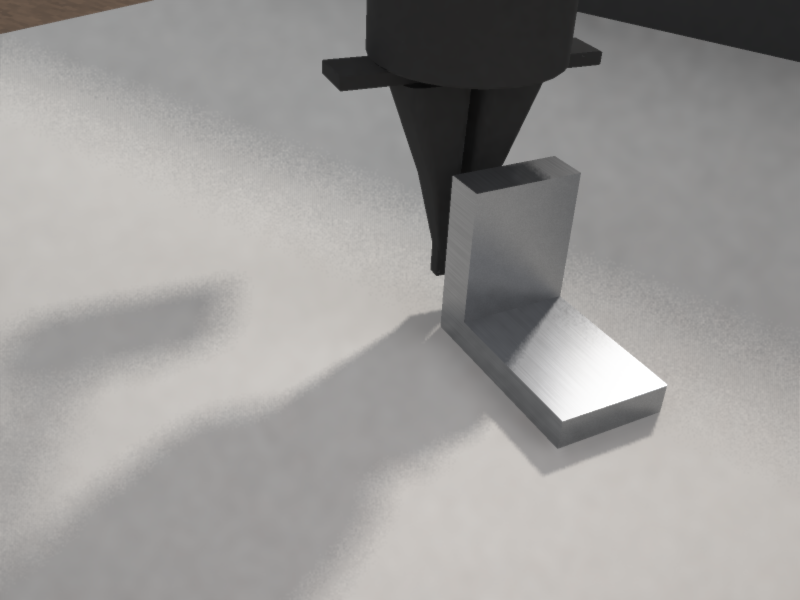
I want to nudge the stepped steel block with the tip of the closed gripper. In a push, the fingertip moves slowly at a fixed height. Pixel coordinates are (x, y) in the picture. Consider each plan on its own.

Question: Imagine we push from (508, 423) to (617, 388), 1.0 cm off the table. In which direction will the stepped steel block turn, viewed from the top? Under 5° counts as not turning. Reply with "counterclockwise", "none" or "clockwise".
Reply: counterclockwise

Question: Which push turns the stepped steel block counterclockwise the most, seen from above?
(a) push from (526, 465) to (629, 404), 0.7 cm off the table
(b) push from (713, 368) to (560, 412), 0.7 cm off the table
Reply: (a)

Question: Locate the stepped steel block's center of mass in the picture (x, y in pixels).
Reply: (528, 298)
